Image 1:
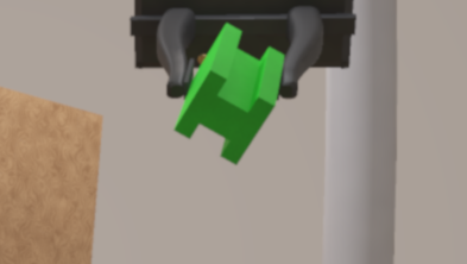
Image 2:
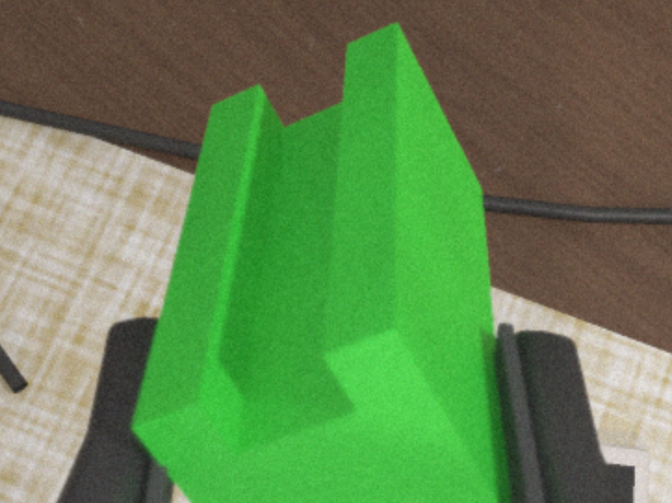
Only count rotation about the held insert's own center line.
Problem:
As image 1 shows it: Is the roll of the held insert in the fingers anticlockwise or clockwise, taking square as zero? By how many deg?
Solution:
clockwise, 29°

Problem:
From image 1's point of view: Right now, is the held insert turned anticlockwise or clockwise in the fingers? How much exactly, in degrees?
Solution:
clockwise, 29°
